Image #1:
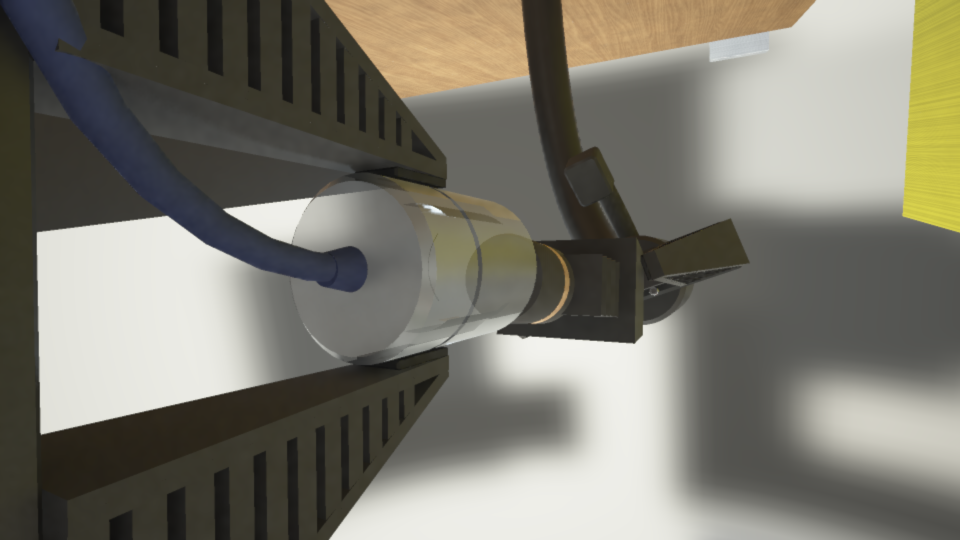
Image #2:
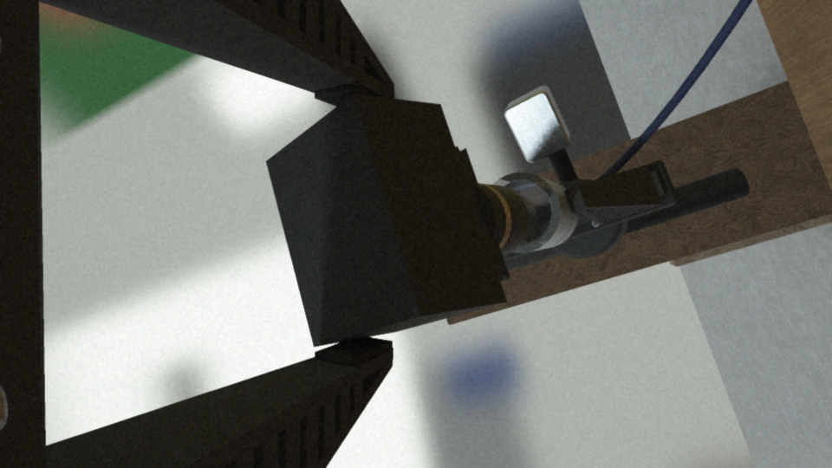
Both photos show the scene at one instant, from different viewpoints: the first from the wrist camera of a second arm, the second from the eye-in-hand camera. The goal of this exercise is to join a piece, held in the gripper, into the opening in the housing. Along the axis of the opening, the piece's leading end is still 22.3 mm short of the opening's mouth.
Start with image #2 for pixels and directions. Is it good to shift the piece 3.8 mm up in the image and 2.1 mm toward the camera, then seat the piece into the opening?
Not yet. Swing the piece's back end 2.0° up in the image and 6.2° toward the camera, pivoting on its tip. Then make that move, and push it straight in.
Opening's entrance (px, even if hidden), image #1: (473, 266)
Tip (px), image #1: (502, 277)
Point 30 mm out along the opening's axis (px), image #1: (520, 266)
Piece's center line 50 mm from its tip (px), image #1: (558, 288)
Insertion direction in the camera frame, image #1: [-0.48, 0.01, -0.88]
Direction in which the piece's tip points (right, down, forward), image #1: [-0.49, -0.10, -0.87]
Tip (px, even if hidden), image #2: (496, 220)
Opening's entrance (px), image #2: (518, 212)
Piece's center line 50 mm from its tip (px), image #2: (424, 223)
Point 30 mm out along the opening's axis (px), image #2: (495, 210)
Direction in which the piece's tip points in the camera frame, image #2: [0.59, -0.05, 0.81]
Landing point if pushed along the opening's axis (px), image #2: (513, 220)
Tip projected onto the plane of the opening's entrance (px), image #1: (465, 279)
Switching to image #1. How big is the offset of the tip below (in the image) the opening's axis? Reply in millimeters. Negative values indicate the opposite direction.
3.4
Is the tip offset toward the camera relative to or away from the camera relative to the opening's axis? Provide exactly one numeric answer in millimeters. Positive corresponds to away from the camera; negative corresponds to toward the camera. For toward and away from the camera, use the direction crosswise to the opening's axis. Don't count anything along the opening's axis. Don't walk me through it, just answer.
2.7
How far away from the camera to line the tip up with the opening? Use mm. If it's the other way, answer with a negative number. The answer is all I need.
-2.7
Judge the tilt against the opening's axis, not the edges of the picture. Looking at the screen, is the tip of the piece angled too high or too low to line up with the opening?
Too high
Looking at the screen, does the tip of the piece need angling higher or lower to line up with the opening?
Lower
